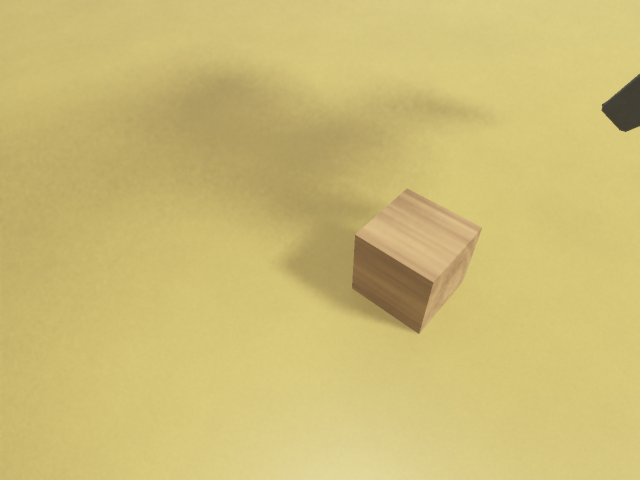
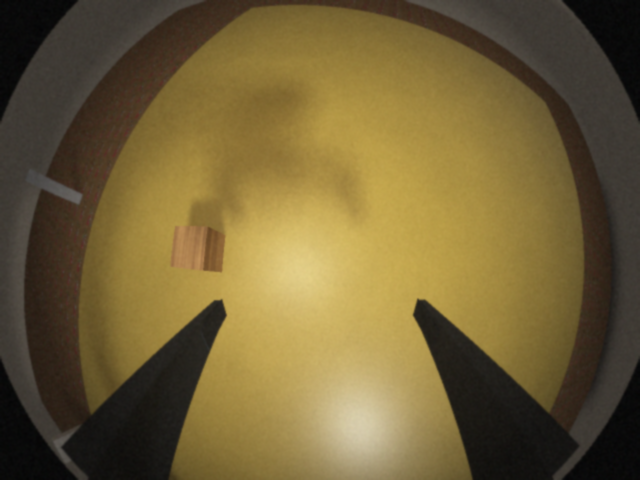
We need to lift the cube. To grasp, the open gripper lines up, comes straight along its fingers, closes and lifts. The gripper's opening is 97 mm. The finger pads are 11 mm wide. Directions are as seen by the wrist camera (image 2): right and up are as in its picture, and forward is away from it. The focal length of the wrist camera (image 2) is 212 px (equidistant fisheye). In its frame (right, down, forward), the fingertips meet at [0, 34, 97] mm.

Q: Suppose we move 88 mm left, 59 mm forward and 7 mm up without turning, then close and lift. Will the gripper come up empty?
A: Yes
